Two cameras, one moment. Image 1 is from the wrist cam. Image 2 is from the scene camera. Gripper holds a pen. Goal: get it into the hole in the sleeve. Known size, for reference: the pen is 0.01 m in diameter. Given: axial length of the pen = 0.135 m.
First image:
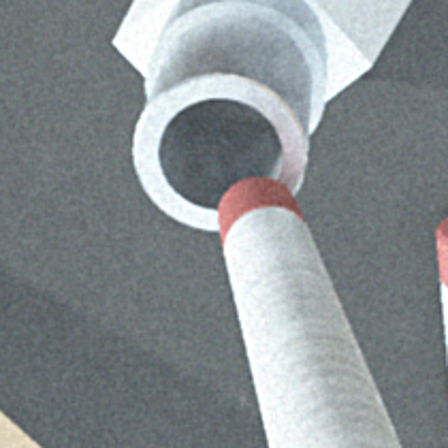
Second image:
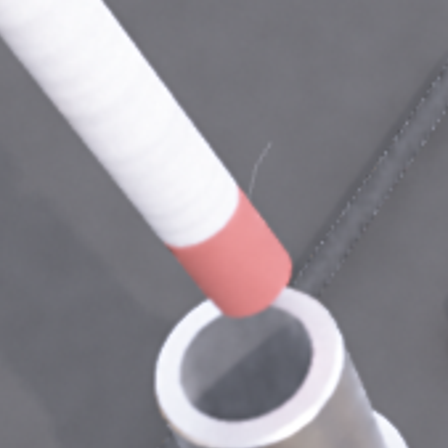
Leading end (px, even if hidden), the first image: [257, 212]
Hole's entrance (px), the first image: [220, 155]
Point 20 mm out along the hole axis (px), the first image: [205, 223]
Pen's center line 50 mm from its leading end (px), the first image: [311, 377]
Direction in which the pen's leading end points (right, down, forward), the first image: [-0.29, -0.23, 0.93]
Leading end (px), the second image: [255, 285]
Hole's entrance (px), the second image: [245, 361]
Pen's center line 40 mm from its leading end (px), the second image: [70, 42]
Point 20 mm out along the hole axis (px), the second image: [189, 247]
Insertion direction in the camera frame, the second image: [0.33, 0.72, 0.60]
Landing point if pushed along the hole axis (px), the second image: [263, 303]
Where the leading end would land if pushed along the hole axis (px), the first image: [259, 201]
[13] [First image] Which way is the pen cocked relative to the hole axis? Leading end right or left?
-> Left
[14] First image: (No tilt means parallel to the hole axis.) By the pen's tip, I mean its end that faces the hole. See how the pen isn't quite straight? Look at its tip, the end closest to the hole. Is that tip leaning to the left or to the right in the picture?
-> Left
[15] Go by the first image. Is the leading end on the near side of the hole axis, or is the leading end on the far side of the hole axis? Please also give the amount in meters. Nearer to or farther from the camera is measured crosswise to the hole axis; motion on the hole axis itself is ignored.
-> Far side, 0.0054 m
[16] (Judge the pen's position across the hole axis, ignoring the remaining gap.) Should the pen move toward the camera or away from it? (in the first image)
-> toward
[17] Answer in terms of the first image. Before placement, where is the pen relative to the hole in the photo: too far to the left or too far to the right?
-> It's too far to the right.
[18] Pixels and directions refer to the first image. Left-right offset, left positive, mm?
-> -5.7 mm
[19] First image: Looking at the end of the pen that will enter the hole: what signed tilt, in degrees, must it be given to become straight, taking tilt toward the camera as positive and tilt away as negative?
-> 8°
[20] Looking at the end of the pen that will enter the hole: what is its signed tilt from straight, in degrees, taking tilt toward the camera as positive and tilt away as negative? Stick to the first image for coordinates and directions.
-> -8°
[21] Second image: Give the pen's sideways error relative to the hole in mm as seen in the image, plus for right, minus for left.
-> +4.6 mm
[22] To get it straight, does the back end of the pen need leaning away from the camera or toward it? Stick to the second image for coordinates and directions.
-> Toward the camera
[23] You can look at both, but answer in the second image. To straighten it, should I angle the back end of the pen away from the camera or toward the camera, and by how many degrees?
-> Toward the camera, 7 degrees
